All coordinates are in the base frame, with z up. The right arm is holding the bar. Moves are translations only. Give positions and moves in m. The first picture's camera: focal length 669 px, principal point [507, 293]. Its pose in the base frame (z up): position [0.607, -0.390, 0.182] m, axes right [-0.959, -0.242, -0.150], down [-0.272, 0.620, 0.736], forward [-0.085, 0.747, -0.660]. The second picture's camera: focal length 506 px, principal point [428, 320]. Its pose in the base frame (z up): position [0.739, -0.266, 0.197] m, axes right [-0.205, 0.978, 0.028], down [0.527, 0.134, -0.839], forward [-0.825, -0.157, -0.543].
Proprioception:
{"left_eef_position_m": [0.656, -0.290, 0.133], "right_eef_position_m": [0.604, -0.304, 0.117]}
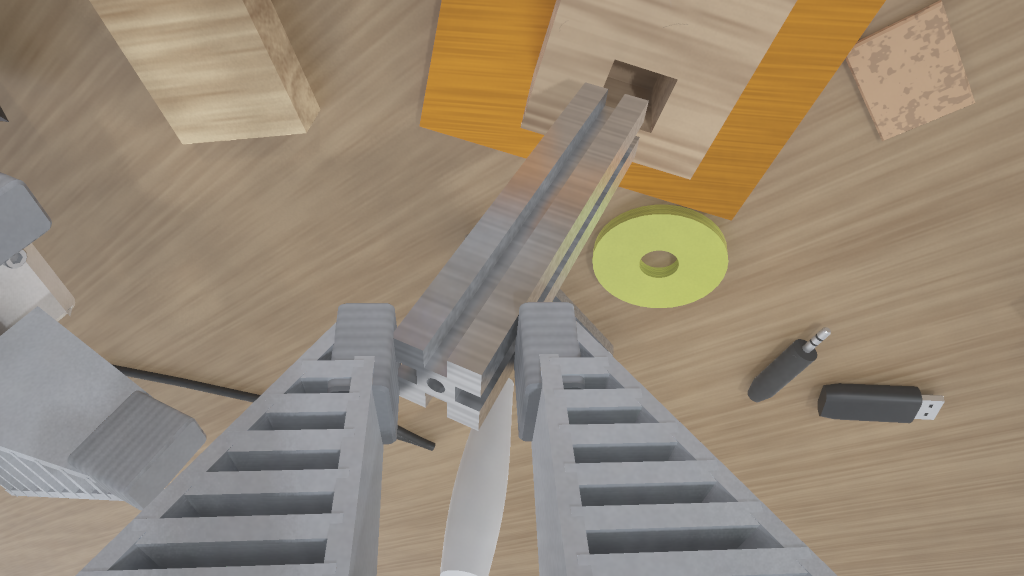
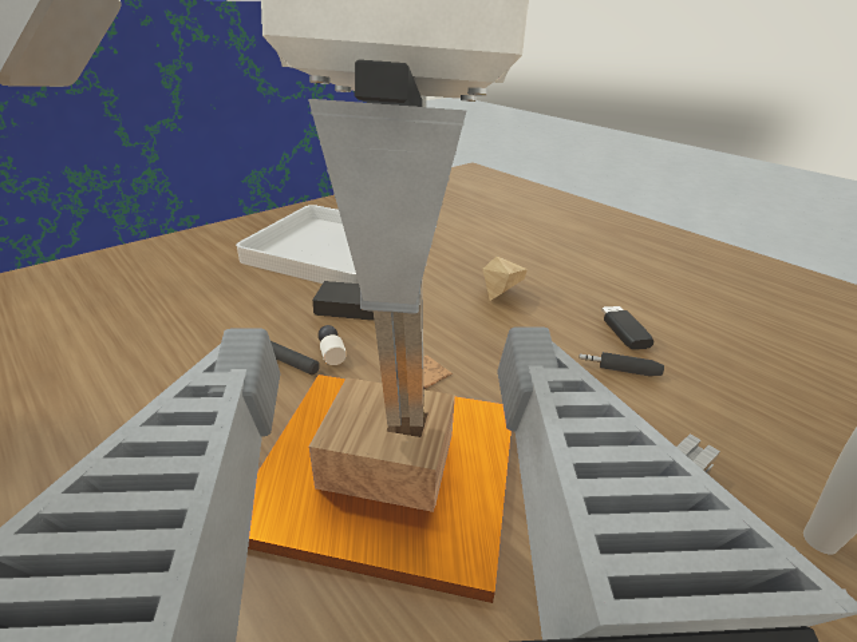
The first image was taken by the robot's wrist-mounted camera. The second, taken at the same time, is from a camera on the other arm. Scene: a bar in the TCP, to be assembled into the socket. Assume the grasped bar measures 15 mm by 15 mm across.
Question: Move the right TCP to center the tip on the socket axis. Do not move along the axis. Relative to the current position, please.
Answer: [-0.005, -0.001, 0.000]
